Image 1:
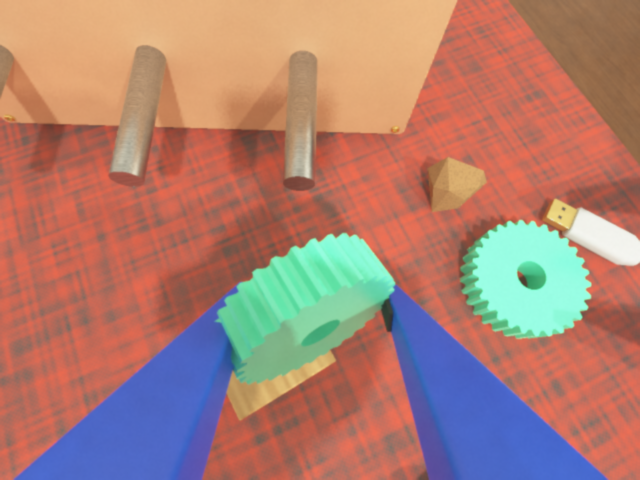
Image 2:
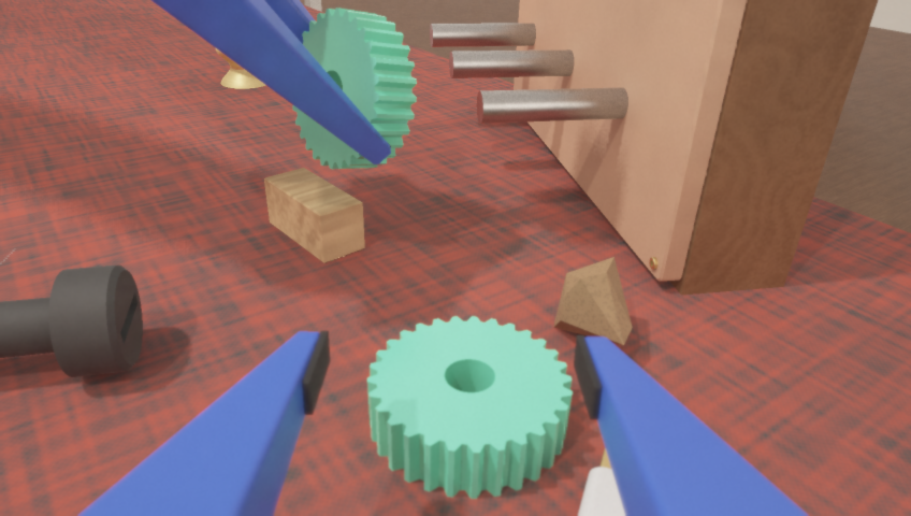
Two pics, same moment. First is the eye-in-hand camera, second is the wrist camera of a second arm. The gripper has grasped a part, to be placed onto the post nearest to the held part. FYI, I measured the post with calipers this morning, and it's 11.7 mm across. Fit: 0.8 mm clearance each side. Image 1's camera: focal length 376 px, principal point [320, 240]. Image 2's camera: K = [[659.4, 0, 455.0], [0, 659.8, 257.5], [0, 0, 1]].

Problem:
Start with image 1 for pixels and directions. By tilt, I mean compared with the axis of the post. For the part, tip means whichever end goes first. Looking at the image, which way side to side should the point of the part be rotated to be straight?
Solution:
Right
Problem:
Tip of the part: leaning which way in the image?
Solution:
Left
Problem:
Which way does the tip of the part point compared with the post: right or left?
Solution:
Left
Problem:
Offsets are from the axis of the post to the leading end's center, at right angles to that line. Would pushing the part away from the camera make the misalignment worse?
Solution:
No
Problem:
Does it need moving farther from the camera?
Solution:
Yes.
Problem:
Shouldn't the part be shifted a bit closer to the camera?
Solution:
No
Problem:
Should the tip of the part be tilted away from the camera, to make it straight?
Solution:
No
